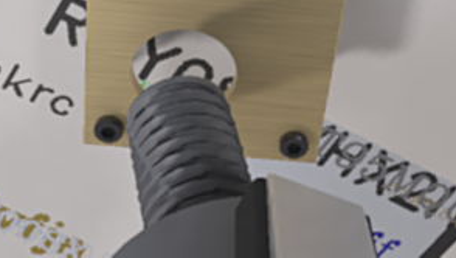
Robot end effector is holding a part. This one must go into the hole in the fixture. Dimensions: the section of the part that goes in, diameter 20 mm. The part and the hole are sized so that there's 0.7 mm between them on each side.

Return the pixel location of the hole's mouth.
(183, 74)
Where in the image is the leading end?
(176, 111)
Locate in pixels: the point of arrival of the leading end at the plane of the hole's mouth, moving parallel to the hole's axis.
(180, 80)
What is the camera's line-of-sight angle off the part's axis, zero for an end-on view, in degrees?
47
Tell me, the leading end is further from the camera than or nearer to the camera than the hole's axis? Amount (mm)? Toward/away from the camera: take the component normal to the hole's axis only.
1.5 mm further
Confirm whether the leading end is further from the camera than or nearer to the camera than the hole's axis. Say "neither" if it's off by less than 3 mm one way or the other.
neither
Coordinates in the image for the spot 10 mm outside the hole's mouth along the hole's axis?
(180, 107)
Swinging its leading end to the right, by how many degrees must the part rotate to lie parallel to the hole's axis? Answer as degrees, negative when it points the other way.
14
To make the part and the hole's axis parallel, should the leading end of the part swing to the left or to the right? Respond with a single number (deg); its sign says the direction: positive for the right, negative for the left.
14
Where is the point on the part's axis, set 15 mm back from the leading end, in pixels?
(192, 175)
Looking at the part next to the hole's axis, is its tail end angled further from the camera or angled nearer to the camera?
further
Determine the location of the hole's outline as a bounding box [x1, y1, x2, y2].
[130, 29, 236, 117]
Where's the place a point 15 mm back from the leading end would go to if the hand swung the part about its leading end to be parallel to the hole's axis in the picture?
(171, 169)
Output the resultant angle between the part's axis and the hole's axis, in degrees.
15
